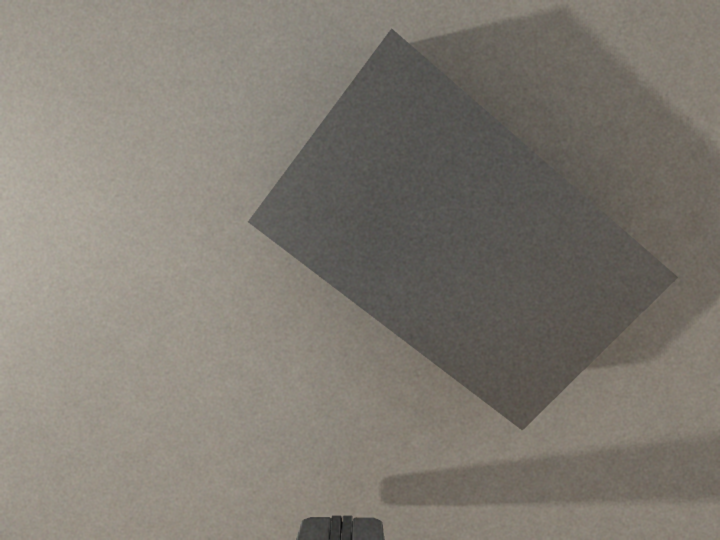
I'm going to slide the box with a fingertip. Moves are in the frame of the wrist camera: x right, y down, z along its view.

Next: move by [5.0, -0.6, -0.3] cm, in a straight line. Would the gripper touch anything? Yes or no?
No
